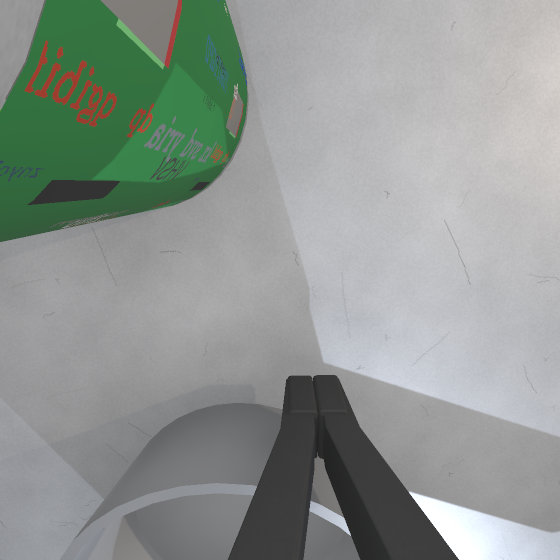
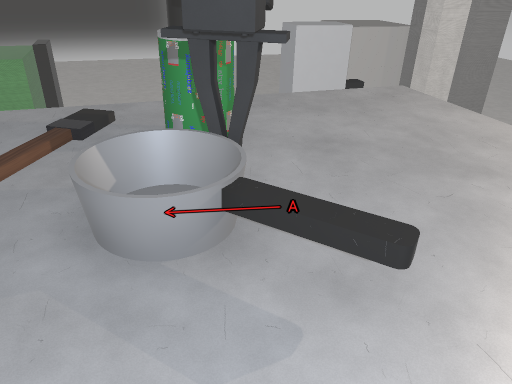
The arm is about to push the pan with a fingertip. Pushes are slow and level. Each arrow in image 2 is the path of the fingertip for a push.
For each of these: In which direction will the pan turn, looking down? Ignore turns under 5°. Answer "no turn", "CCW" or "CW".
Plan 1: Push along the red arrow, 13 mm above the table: CW
